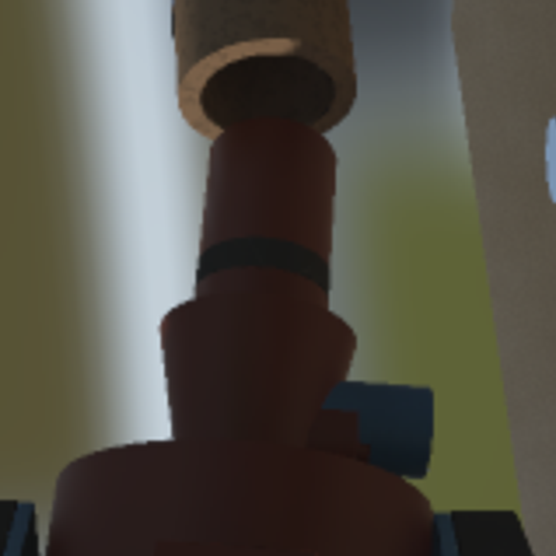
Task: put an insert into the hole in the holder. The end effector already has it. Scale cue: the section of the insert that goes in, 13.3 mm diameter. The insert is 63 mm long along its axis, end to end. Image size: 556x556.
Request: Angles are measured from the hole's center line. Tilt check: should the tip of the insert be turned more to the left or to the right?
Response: left
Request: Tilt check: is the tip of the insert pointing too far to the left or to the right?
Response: right
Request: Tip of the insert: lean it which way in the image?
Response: Left
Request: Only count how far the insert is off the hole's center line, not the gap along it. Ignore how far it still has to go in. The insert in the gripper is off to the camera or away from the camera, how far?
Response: Away from the camera, 4.1 mm.
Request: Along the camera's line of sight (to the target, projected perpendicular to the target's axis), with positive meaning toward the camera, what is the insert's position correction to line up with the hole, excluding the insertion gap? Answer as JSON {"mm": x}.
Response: {"mm": 4.1}
